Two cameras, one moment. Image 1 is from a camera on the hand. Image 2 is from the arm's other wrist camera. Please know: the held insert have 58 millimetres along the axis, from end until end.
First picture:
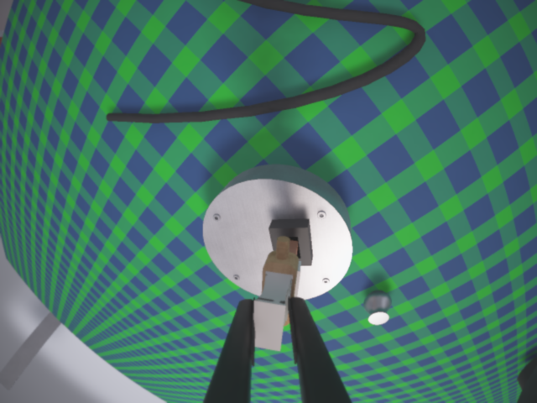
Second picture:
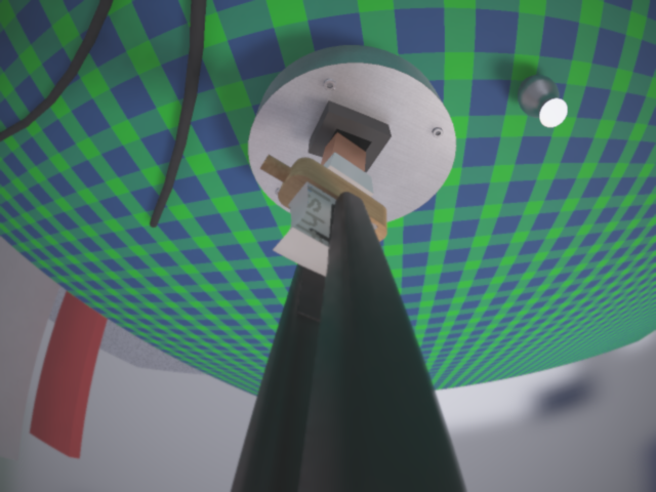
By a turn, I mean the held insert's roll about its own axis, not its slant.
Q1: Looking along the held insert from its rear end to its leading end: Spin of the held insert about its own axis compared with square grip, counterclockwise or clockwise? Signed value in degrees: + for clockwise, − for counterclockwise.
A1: 5

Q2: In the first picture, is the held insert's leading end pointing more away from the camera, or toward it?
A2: away

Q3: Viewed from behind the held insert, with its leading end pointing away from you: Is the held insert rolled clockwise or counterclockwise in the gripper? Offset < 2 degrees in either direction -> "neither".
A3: clockwise

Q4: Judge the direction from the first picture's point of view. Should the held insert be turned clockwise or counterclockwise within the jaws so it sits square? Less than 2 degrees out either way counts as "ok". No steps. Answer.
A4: counterclockwise
